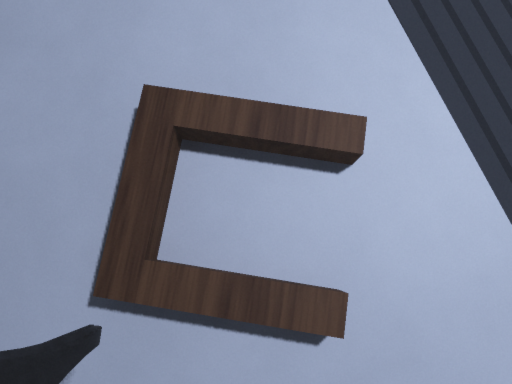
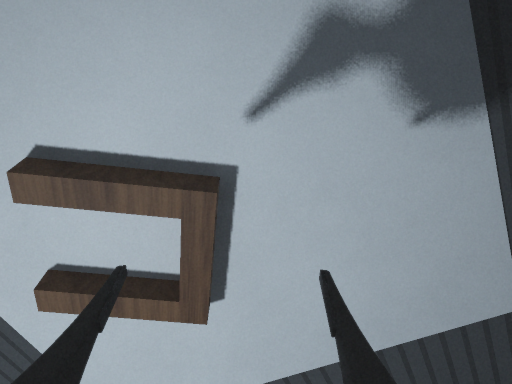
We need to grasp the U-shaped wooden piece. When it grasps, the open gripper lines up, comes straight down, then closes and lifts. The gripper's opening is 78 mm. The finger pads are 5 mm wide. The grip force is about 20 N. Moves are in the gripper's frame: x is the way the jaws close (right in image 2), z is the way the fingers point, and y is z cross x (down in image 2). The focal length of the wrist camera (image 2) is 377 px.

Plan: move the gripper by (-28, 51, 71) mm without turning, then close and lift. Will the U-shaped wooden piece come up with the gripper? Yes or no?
Yes

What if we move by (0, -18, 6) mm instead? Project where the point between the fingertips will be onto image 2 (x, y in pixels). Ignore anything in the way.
(224, 225)

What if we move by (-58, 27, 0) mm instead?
(91, 316)

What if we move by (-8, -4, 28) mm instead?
(210, 225)

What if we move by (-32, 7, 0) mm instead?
(147, 282)

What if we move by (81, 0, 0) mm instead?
(422, 276)

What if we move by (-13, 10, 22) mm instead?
(198, 256)

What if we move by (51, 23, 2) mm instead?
(339, 311)
